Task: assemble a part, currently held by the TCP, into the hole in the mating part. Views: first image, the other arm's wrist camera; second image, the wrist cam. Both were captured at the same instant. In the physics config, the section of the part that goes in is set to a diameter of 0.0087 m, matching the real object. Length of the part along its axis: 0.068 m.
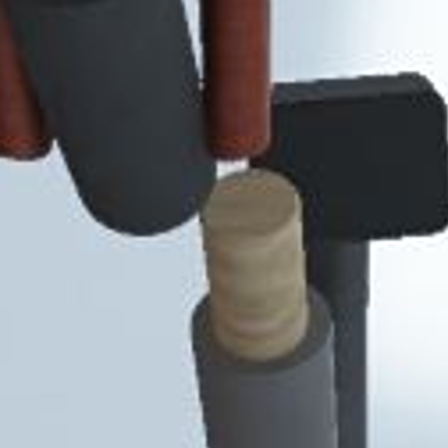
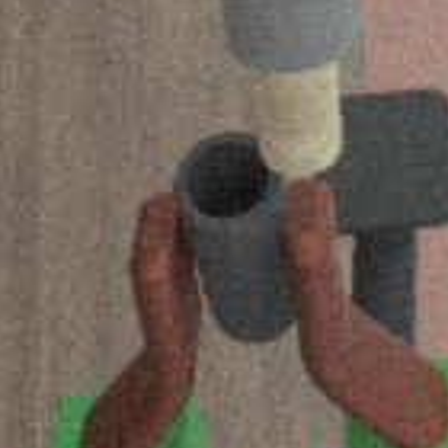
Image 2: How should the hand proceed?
Tilt the part's tail end 4° left and 19° towards the camera, pivoting on its leading end. Shift the part 8 mm left. Then push it straight in.
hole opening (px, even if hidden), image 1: (146, 172)
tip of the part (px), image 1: (248, 203)
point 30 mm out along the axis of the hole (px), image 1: (186, 300)
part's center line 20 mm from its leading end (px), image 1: (263, 350)
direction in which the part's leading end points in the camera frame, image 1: [-0.03, -0.71, -0.70]
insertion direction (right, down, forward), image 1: [-0.03, -0.43, -0.90]
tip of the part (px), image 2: (301, 147)
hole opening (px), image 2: (228, 179)
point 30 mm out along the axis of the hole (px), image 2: (193, 41)
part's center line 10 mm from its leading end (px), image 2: (295, 77)
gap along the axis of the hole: 4 mm
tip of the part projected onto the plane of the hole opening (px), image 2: (303, 164)
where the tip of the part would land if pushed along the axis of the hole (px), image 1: (245, 182)
